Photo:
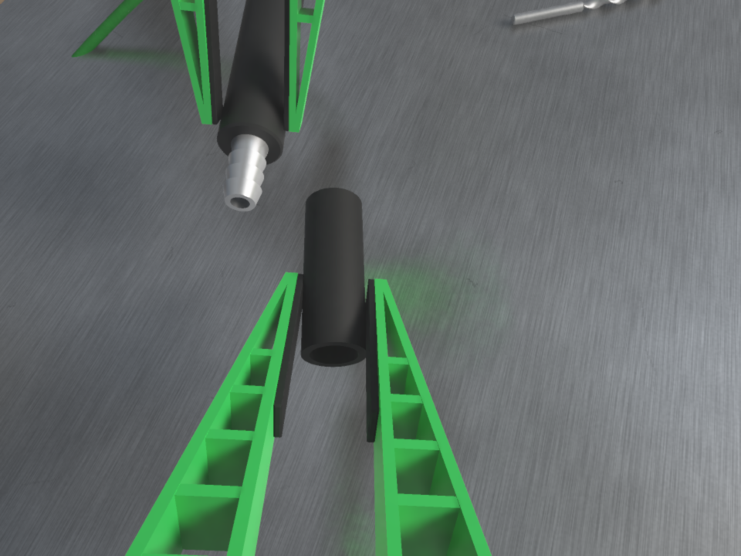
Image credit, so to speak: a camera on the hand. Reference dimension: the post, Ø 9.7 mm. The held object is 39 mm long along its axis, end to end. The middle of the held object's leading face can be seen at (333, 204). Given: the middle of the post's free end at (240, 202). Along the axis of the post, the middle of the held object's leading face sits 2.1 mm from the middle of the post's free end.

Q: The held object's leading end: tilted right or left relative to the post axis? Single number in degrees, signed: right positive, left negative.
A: -3
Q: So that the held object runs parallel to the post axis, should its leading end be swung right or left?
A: right
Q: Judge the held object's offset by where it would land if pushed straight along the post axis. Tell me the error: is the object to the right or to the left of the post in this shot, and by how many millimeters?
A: To the right, 22.5 millimeters
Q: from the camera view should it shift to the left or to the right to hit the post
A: to the left
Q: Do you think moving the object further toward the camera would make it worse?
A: Yes
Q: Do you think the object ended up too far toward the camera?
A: Yes
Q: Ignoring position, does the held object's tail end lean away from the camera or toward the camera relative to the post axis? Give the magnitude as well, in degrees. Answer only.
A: toward, 4°
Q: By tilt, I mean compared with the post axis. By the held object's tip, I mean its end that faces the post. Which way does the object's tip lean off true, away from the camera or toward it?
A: Away
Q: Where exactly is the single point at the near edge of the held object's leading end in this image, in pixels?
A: (338, 186)
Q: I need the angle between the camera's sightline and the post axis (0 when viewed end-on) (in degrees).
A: 57°
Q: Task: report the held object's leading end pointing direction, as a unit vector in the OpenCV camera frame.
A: [-0.04, -0.86, 0.50]
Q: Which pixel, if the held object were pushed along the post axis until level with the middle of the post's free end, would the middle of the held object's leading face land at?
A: (334, 197)
